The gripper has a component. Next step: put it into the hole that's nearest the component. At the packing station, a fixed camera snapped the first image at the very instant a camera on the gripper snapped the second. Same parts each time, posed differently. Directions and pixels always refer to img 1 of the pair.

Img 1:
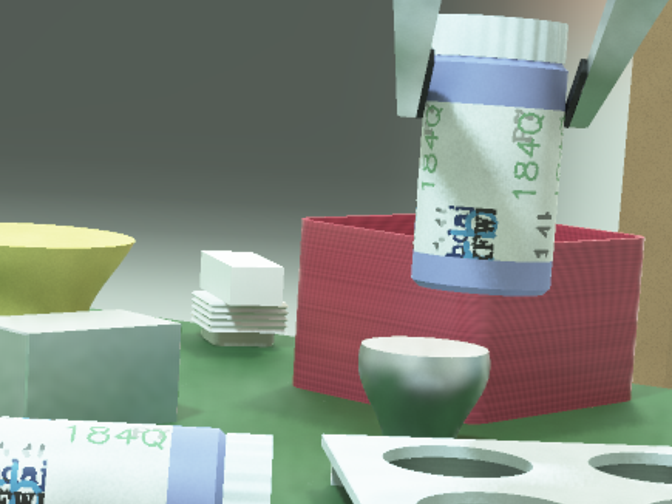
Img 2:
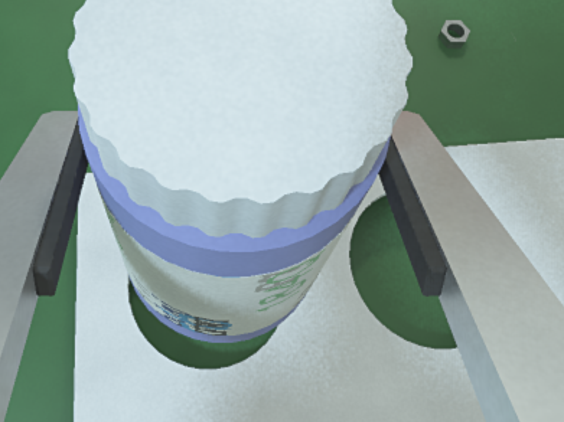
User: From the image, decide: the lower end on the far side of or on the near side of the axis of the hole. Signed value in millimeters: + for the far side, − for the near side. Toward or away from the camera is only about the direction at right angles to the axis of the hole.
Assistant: -1.7
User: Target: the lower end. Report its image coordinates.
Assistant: (480, 289)
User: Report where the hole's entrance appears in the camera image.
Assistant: (457, 461)

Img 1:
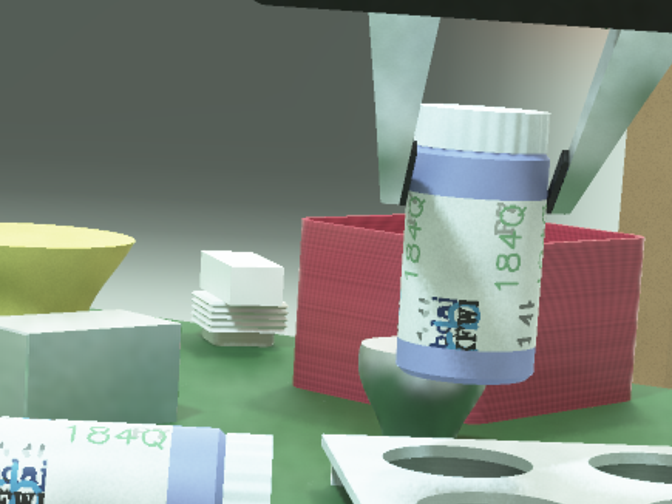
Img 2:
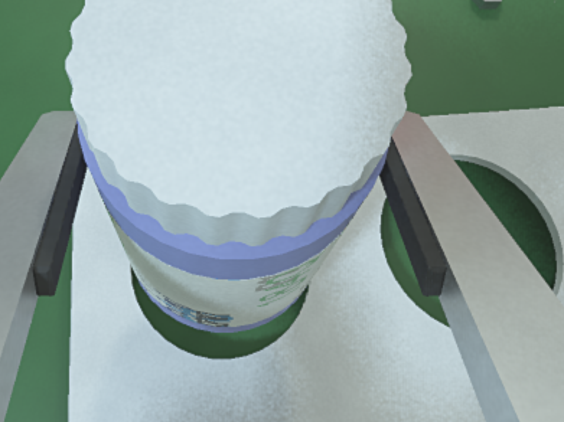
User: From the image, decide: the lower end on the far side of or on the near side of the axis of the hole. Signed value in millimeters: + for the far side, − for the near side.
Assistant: 0.0
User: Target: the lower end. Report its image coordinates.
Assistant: (464, 373)
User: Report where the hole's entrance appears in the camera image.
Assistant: (457, 461)

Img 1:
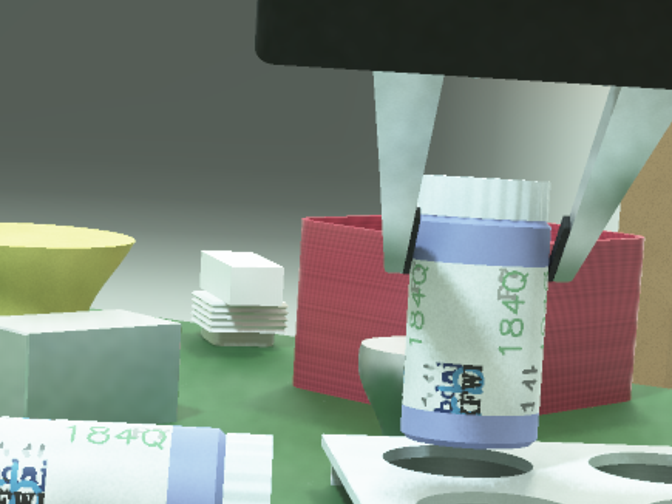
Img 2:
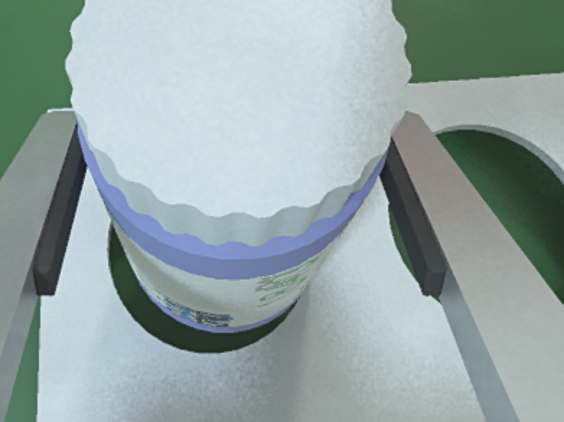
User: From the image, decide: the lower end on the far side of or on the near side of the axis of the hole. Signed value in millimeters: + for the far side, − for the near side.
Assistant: 1.5
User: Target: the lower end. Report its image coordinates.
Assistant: (468, 440)
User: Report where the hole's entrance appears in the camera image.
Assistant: (457, 461)
